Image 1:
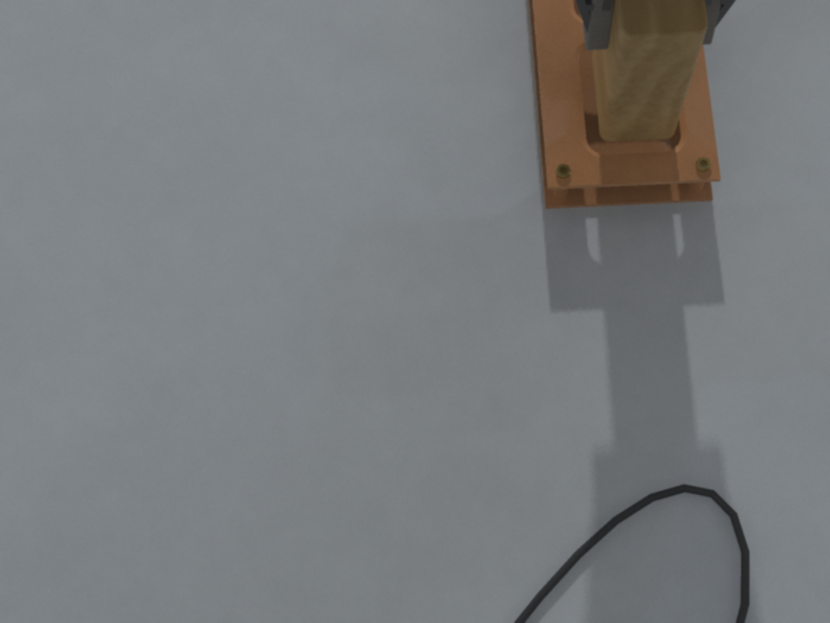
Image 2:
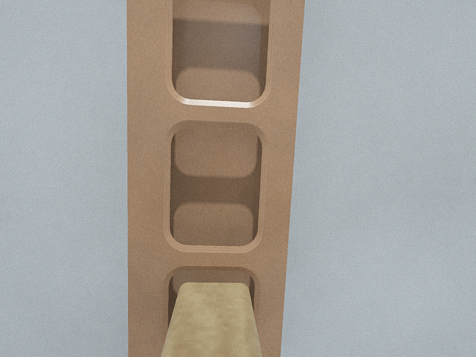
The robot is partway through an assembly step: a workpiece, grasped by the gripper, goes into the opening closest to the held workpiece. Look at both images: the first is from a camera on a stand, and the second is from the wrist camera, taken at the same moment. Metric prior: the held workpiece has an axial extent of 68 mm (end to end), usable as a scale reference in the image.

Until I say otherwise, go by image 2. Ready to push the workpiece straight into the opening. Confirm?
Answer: Yes. It's lined up and straight, so slide it straight in.
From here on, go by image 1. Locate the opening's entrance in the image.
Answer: (629, 96)
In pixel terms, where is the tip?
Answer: (632, 93)
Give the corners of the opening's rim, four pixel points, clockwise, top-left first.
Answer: (577, 44), (670, 39), (683, 149), (588, 154)
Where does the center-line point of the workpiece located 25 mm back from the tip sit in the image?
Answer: (641, 56)
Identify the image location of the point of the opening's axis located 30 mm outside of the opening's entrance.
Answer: (640, 50)
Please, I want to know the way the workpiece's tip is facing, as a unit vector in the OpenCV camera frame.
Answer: [0.02, 0.36, 0.93]
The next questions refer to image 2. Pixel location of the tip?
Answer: (213, 328)
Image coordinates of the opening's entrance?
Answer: (210, 325)
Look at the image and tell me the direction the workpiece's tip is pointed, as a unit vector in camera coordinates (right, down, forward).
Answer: [-0.06, -0.13, 0.99]
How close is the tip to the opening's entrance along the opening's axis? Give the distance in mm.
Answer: 1.5 mm
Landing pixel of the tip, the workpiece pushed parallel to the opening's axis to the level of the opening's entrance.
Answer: (213, 325)
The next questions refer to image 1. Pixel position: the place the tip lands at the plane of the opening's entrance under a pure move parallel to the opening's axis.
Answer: (632, 96)
